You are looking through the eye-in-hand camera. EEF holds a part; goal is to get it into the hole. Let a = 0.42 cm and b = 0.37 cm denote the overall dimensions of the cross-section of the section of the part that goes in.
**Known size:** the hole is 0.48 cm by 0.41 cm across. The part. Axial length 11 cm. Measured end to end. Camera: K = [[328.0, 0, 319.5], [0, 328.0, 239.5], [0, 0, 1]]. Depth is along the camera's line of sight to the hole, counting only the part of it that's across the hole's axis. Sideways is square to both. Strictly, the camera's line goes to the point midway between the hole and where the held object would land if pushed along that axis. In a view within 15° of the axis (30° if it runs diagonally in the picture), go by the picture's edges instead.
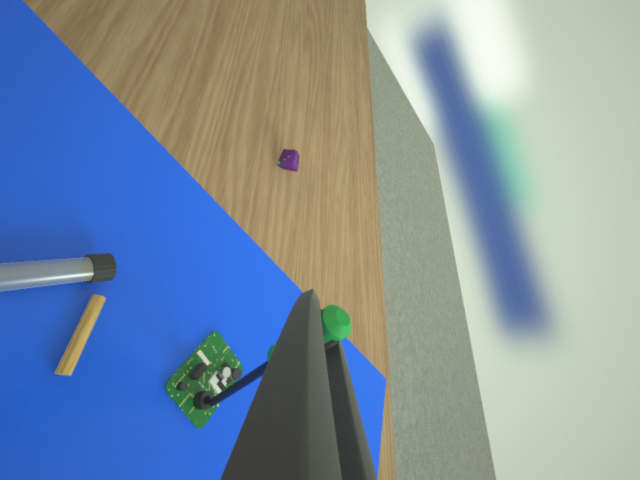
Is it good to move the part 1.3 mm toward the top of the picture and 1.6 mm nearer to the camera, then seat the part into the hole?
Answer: Not yet. Swing the part's back end 13° toward the bottom of the picture and 16° further from the camera, pivoting on its tip. Roll it 3° anticlockwise, as seen from its back end. Then make that move, and push it straight in.
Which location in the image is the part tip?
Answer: [212, 402]
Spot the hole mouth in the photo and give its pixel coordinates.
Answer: [207, 400]
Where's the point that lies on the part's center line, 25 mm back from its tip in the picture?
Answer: [232, 389]
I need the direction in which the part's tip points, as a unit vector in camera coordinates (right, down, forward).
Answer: [-0.59, 0.55, 0.59]
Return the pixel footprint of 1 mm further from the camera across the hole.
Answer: 1.6
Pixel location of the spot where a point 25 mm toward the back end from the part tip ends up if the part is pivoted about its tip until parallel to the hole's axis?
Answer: [244, 402]
